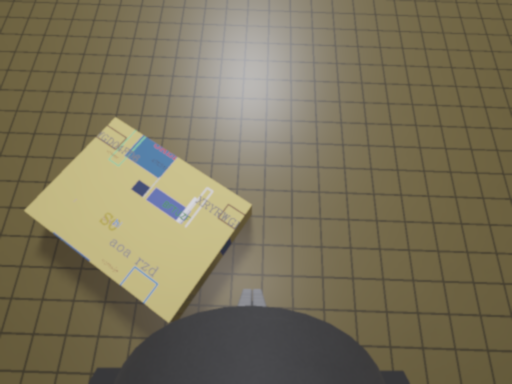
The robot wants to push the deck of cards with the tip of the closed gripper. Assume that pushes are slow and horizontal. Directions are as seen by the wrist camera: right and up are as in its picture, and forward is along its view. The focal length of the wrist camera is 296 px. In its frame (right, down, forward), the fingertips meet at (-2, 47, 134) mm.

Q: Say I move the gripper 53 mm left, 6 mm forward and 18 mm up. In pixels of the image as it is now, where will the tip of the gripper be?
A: (139, 252)

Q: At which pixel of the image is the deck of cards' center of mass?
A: (145, 212)

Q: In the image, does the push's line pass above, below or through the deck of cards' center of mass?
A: Below it

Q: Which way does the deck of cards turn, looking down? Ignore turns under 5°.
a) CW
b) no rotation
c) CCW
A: a

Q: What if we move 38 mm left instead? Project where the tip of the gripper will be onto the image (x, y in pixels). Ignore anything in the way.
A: (166, 295)

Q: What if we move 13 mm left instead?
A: (223, 295)
